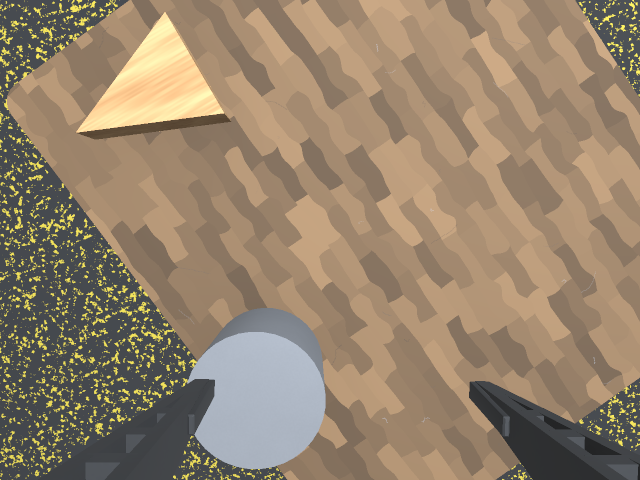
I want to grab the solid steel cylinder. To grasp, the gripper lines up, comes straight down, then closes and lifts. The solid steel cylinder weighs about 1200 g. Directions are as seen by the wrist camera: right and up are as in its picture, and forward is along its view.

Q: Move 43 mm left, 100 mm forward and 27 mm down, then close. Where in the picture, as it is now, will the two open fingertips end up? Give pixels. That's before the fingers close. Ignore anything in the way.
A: (173, 377) and (318, 378)

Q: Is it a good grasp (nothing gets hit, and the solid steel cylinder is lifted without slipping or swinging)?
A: No
